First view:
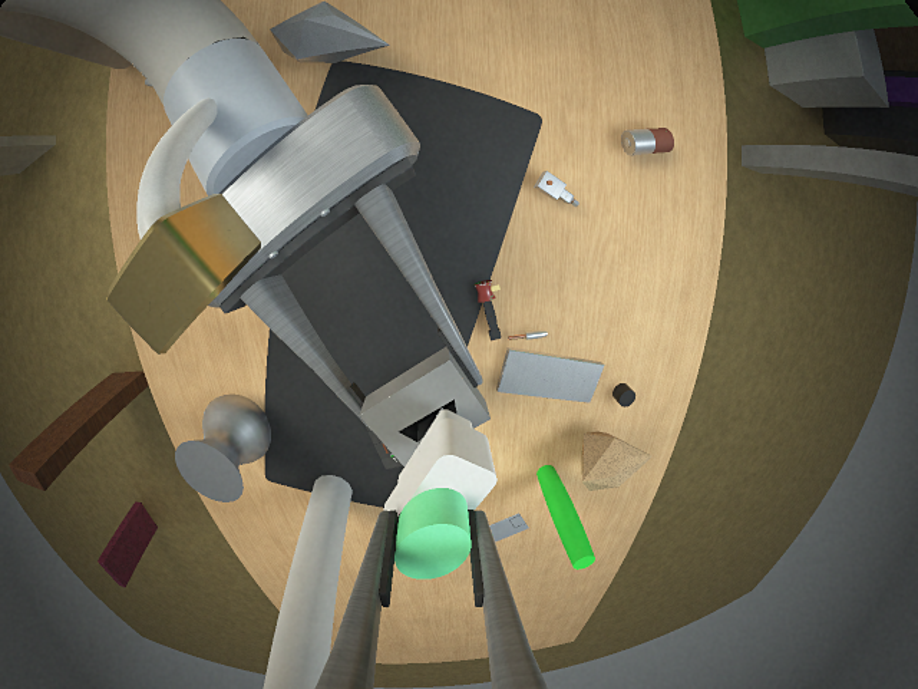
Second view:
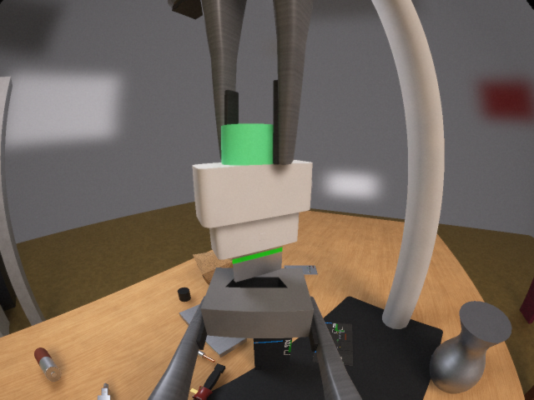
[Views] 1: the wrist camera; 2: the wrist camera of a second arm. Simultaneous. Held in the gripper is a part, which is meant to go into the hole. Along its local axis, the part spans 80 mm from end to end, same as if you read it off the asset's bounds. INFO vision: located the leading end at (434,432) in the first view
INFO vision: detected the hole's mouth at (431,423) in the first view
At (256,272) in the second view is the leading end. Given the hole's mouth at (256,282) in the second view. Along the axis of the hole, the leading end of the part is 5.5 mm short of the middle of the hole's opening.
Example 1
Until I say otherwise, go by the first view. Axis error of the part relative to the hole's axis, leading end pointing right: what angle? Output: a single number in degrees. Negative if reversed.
1
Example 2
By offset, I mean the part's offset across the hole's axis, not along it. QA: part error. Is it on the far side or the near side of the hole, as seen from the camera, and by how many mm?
Far side, 1.8 mm
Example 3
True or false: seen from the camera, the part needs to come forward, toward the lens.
True
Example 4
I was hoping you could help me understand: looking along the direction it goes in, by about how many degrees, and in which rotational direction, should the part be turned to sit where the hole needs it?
27° clockwise
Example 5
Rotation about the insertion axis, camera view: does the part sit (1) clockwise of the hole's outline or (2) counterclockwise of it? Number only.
2
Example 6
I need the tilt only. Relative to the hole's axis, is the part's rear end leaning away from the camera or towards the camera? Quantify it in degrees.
Towards, 1°
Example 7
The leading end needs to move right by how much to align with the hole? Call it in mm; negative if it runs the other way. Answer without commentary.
-1.4
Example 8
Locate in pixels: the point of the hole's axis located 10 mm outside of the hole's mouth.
(431,433)
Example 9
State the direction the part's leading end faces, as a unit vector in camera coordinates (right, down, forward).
[-0.04, -0.33, 0.94]
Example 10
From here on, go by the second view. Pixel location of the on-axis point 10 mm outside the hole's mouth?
(256,268)
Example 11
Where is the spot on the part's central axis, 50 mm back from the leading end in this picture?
(254,187)
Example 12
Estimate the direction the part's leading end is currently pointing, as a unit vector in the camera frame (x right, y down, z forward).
[0.00, 0.95, 0.30]
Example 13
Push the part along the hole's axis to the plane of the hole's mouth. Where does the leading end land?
(256,280)
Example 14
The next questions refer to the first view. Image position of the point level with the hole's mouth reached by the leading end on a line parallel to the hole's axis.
(433,426)
